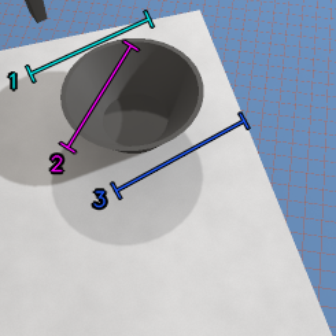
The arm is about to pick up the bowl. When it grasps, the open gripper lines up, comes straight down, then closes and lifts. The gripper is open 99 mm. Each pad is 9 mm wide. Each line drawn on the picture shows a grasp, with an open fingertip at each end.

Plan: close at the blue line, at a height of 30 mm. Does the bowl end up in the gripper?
No
